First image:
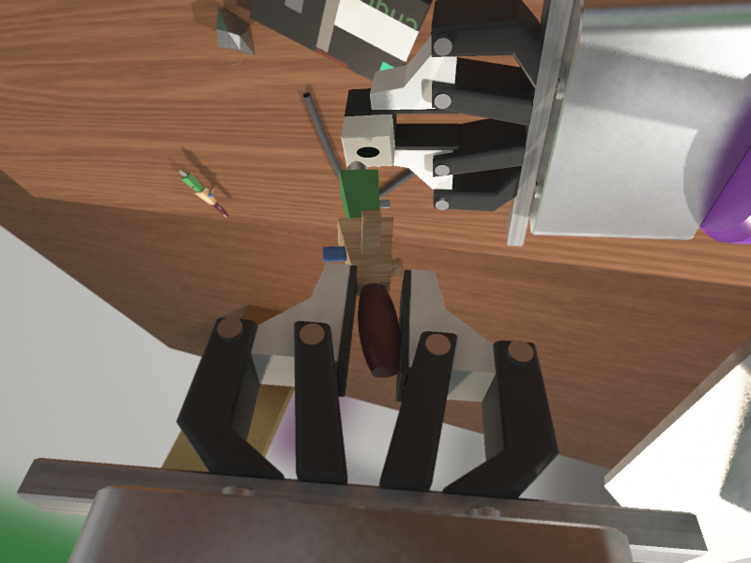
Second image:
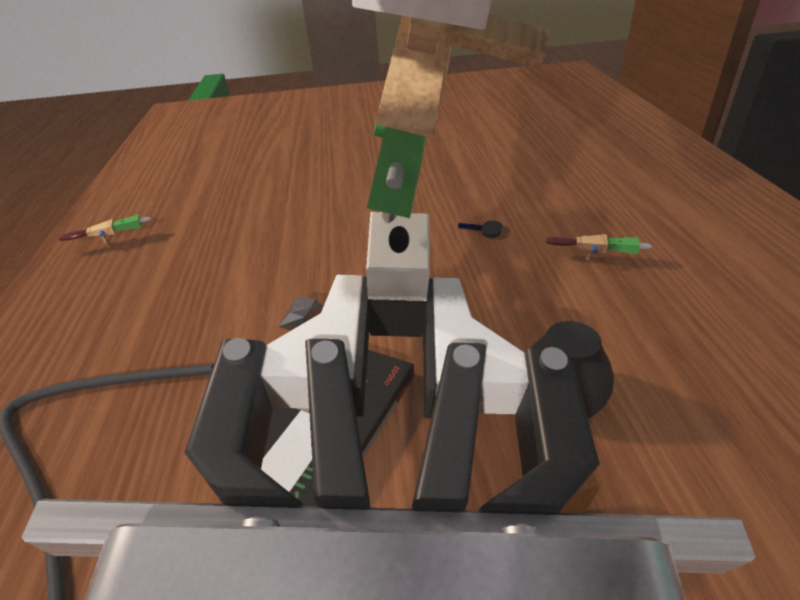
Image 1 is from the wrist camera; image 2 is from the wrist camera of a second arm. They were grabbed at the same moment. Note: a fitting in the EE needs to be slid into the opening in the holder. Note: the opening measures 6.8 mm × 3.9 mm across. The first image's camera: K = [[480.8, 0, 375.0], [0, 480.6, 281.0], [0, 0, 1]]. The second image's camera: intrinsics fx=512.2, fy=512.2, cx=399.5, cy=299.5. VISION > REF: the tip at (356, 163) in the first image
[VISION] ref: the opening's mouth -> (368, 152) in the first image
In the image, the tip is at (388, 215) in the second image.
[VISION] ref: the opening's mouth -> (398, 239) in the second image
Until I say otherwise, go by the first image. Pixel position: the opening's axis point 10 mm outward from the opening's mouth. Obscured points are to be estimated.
(365, 175)
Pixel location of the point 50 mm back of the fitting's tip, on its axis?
(373, 288)
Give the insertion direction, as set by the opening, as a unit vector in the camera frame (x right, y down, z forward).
[0.06, -0.80, 0.59]
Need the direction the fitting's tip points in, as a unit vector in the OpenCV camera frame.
[-0.10, -0.72, 0.69]
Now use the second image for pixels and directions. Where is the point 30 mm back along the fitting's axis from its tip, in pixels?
(413, 92)
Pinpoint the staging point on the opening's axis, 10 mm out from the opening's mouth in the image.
(400, 200)
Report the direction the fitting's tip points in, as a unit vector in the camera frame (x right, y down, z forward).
[-0.13, 0.40, 0.91]
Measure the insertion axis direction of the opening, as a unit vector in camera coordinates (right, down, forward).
[-0.02, 0.56, 0.83]
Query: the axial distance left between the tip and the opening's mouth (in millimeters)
2.4 mm
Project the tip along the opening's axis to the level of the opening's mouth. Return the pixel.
(388, 224)
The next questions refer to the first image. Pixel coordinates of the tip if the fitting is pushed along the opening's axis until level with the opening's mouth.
(357, 158)
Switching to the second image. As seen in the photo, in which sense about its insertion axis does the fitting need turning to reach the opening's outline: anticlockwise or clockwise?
anticlockwise
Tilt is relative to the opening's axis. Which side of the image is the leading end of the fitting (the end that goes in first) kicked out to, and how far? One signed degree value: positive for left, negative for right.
6°
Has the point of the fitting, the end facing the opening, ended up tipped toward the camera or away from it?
Away from it
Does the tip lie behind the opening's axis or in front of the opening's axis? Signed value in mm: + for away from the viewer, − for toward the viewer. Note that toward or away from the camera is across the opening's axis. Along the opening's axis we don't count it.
3.6
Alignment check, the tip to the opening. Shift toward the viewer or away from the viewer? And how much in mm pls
toward, 3.6 mm
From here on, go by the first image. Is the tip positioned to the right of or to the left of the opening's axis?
left
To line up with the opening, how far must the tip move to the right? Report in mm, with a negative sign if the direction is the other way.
3.0
